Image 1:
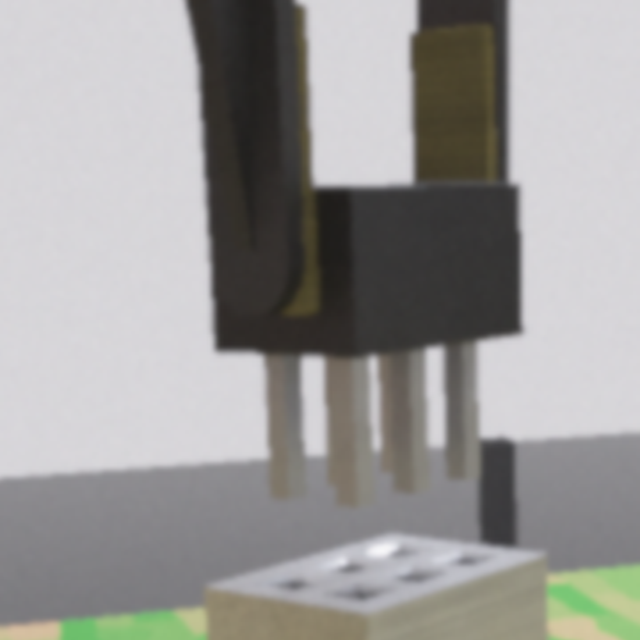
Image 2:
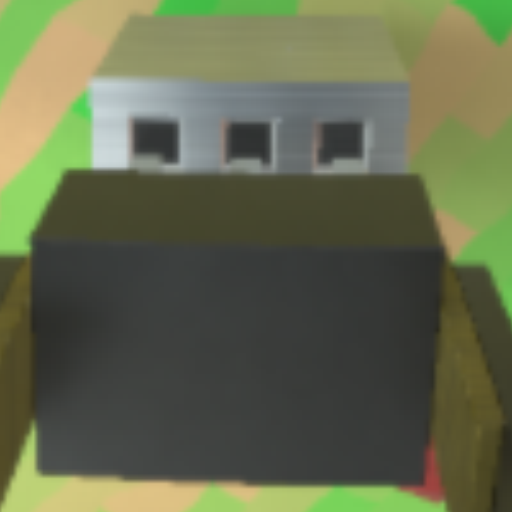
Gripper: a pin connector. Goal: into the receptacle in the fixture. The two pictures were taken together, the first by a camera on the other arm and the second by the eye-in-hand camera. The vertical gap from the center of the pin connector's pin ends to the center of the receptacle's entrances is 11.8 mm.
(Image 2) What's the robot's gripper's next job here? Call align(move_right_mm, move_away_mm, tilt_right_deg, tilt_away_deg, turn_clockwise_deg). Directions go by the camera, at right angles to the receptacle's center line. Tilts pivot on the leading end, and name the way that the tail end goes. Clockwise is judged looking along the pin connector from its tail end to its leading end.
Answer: align(0.0, 0.0, 0, 0, 0)
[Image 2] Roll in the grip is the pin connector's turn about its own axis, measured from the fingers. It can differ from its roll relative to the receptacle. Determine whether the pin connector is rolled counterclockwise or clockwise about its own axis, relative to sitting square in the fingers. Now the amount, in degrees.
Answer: 0 deg
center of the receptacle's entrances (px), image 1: (380, 569)
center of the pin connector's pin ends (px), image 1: (378, 487)
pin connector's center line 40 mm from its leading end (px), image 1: (368, 197)
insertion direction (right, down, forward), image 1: [0.03, 0.99, 0.16]
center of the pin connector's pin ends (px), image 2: (245, 219)
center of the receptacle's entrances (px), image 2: (248, 189)
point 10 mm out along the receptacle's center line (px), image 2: (246, 214)
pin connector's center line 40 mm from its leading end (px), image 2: (233, 363)
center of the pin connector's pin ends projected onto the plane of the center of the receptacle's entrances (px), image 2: (248, 189)
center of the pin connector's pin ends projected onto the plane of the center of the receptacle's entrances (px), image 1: (380, 569)
